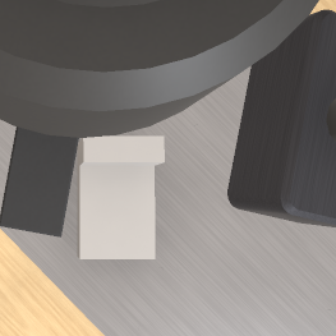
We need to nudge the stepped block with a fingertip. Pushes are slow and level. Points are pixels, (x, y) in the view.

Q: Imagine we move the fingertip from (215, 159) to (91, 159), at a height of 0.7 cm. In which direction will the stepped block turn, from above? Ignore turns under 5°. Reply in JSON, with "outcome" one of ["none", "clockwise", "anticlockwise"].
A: {"outcome": "anticlockwise"}

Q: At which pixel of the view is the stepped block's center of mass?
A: (116, 190)

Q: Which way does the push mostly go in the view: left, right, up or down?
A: left
